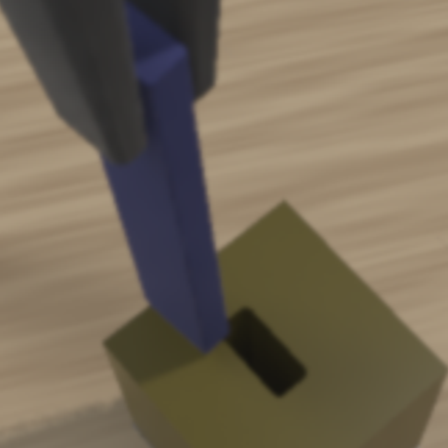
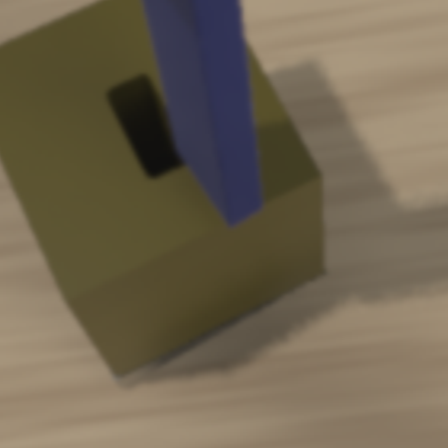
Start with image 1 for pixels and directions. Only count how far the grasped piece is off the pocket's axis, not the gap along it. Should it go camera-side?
Yes.
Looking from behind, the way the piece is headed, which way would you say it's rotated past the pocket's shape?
Counterclockwise.
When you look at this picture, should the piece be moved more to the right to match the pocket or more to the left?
right
